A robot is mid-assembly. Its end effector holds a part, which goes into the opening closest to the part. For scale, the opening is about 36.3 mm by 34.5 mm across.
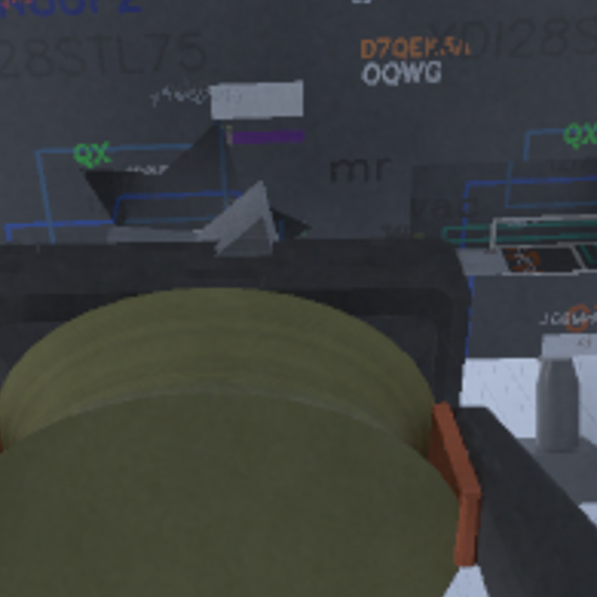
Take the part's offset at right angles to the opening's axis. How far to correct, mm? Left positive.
5.6 mm

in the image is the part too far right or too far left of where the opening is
too far right

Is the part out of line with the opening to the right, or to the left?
right

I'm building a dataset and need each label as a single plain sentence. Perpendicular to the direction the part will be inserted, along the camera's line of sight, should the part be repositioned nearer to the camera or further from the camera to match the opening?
It should be repositioned further from the camera.
